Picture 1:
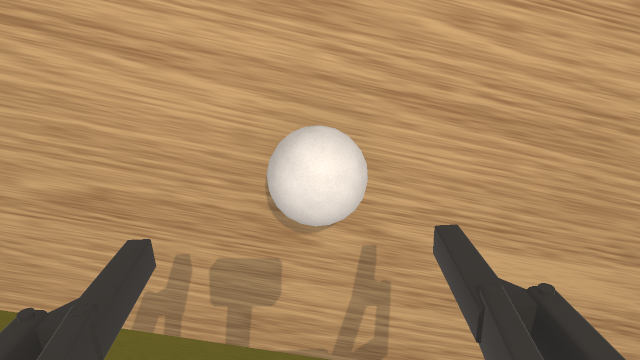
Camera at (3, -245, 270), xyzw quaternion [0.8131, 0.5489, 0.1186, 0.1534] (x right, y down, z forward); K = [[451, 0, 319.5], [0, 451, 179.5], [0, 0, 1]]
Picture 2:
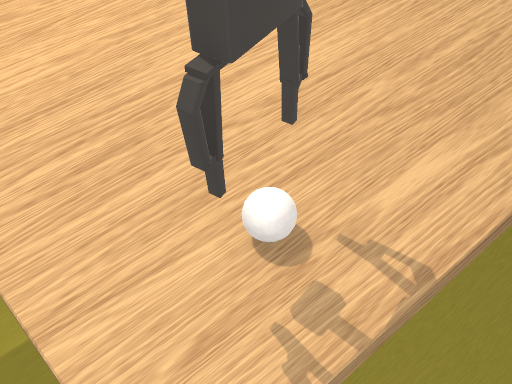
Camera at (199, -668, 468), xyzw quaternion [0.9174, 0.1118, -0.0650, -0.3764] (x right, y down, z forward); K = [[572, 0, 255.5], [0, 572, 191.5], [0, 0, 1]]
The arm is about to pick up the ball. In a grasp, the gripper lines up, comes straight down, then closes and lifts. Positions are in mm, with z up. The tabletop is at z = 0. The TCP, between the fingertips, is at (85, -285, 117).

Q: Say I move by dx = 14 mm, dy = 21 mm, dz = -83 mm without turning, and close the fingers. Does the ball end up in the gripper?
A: Yes

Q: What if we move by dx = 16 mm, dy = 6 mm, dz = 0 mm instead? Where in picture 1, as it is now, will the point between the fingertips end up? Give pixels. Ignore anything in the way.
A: (322, 273)

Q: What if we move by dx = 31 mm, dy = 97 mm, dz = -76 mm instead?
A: (484, 161)

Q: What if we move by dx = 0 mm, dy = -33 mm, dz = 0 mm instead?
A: (218, 273)

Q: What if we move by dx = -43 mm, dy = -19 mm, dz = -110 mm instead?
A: (240, 101)

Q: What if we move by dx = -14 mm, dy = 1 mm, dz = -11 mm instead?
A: (284, 203)

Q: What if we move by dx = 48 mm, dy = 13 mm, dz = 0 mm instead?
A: (366, 326)
